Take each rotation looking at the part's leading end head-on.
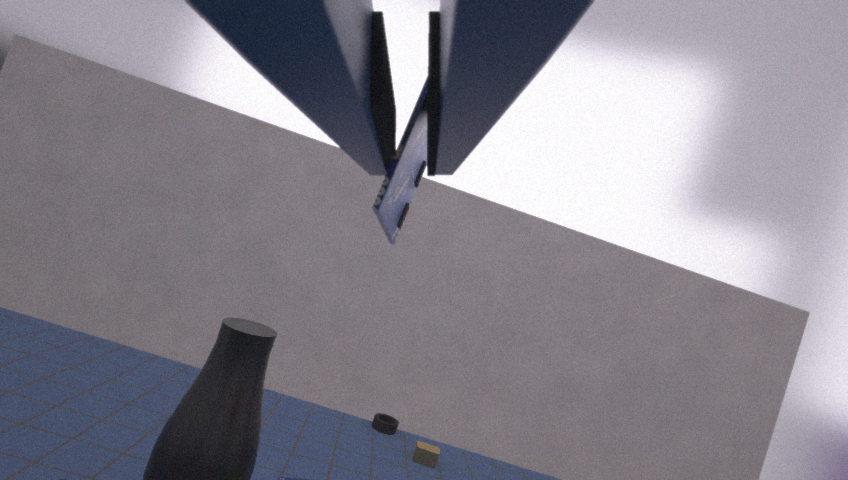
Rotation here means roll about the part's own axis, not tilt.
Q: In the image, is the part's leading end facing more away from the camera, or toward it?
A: away
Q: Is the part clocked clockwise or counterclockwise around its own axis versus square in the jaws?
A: counterclockwise
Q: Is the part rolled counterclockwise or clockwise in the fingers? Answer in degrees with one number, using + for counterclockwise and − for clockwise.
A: 21.5
